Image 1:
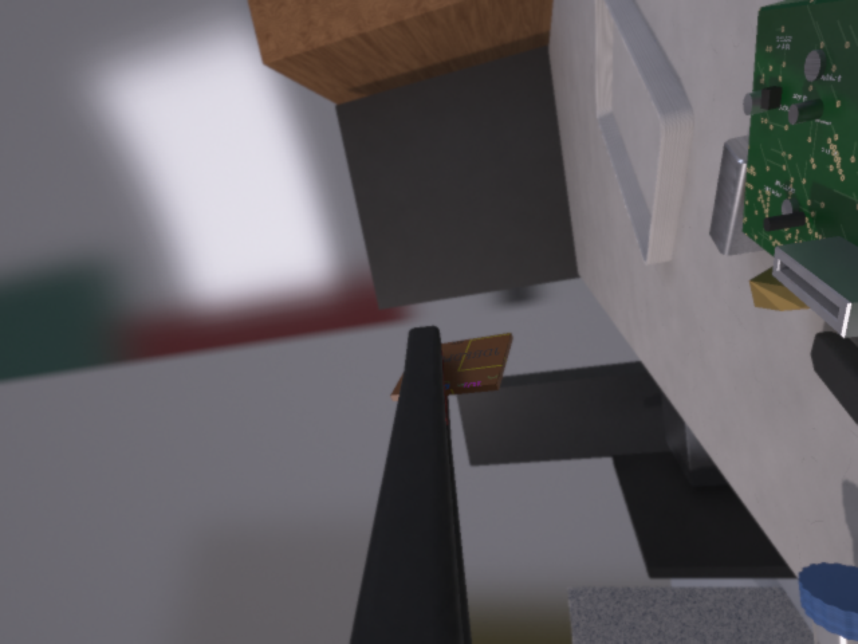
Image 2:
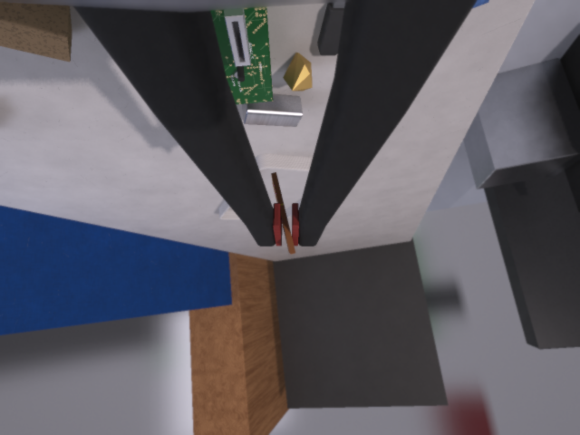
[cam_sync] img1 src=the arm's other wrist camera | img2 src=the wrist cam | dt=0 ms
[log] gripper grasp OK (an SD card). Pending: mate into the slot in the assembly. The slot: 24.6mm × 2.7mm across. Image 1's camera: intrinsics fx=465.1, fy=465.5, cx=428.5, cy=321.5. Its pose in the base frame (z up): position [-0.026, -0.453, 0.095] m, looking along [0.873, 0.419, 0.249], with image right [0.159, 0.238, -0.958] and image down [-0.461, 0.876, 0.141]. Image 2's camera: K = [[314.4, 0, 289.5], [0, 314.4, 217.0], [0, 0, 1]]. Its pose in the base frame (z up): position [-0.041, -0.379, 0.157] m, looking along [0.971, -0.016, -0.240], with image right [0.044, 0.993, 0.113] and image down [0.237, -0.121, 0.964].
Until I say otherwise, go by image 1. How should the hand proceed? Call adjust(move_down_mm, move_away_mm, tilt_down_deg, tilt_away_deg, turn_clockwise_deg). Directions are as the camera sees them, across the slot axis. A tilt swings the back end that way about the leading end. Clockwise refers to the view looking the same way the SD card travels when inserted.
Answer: adjust(-8.1, -5.4, -1, -12, 1)
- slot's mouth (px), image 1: [804, 287]
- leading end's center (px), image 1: [505, 359]
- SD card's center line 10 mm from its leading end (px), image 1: [472, 363]
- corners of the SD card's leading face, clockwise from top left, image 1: [511, 332], [513, 338], [499, 390], [496, 383]
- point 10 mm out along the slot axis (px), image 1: [755, 294]
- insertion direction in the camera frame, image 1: [0.96, -0.14, -0.25]
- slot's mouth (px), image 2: [239, 43]
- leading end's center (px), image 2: [274, 178]
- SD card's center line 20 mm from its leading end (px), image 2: [285, 224]
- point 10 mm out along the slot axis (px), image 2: [240, 61]
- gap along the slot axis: 69.6 mm
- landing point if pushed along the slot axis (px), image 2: [259, 42]
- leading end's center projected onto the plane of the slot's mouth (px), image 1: [799, 323]
